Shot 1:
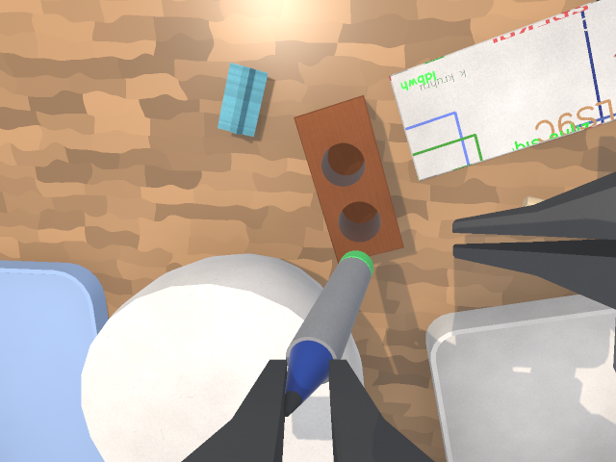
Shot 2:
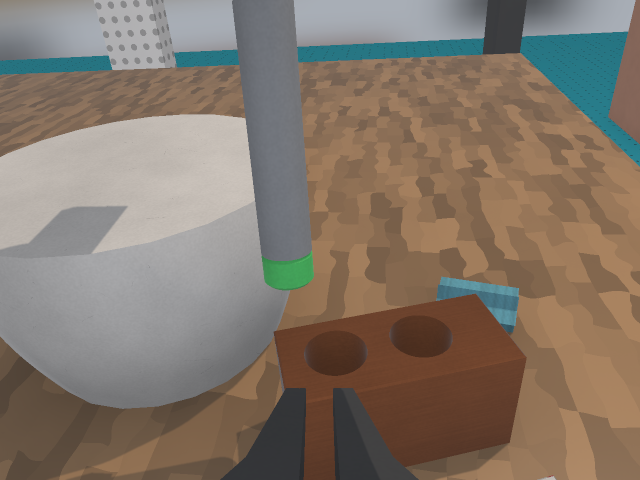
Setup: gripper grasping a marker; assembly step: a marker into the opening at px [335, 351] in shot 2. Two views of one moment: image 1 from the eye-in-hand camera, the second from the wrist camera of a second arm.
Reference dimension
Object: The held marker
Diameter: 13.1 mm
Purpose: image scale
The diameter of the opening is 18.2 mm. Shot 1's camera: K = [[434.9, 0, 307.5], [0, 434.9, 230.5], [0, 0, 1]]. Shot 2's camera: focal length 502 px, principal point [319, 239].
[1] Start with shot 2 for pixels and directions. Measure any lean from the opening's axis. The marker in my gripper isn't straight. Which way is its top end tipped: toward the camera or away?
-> Away from the camera.

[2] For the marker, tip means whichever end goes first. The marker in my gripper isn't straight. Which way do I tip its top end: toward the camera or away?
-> Toward the camera.
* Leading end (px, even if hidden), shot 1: [356, 265]
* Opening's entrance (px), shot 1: [359, 222]
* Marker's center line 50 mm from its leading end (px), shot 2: [270, 82]
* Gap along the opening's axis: 24.9 mm

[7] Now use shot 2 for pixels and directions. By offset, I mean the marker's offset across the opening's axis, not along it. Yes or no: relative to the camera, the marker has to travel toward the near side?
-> Yes

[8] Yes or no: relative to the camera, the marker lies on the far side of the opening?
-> Yes
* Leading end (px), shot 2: [289, 280]
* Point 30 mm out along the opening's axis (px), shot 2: [329, 265]
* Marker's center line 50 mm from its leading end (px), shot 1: [327, 327]
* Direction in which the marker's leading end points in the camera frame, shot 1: [0.27, -0.27, 0.92]
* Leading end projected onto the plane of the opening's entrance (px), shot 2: [297, 350]
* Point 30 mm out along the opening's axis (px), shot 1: [358, 242]
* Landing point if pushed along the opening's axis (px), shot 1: [357, 246]

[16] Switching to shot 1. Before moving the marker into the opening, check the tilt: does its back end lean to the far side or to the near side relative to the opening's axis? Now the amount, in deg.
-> Far side, 1 degree

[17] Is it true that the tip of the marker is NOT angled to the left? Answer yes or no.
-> yes
